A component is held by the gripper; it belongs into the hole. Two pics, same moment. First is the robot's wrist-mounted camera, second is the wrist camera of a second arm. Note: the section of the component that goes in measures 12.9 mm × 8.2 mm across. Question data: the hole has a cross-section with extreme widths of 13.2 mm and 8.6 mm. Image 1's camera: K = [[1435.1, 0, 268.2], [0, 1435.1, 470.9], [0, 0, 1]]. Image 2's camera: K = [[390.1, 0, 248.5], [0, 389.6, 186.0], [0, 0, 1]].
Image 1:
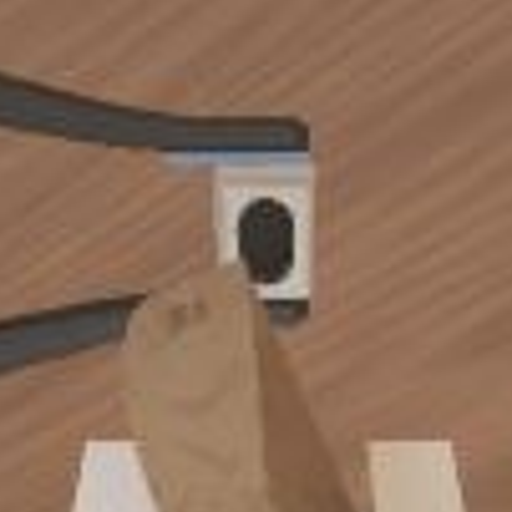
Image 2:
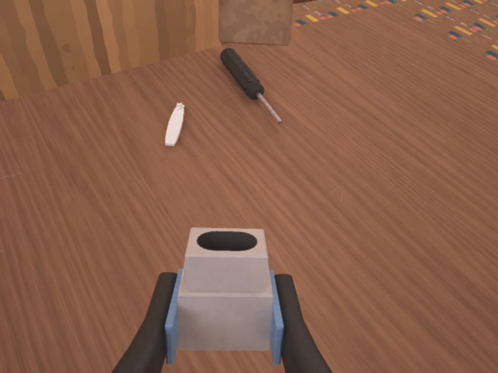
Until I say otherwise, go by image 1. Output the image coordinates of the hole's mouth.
(265, 242)

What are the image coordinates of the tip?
(241, 337)

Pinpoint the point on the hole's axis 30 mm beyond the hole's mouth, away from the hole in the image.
(265, 287)

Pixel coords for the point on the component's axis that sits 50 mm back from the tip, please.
(256, 480)

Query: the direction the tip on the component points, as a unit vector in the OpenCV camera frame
[-0.04, -0.35, 0.94]

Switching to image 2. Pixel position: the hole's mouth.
(227, 240)

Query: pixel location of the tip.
(254, 43)

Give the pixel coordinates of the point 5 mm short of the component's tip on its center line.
(256, 12)

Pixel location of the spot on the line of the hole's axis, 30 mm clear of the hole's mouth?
(230, 101)

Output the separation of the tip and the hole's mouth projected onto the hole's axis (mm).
40.6 mm

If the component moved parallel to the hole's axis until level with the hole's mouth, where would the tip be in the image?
(245, 247)

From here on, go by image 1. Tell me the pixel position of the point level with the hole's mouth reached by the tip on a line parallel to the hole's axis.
(246, 267)

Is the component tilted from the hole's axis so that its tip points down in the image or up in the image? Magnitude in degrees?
up, 0.2°

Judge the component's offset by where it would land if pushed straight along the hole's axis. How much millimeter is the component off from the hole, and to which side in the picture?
2.9 mm to the left

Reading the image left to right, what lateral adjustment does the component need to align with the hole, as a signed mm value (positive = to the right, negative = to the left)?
+2.9 mm

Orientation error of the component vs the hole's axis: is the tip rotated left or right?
left

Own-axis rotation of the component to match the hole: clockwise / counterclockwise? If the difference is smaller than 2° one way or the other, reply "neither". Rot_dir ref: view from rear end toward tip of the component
clockwise

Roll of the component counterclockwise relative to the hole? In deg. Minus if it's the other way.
23.3

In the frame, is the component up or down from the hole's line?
It's down from the line in the frame.

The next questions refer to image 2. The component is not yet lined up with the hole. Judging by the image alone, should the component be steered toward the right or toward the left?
Toward the left

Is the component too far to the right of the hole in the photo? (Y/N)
Y
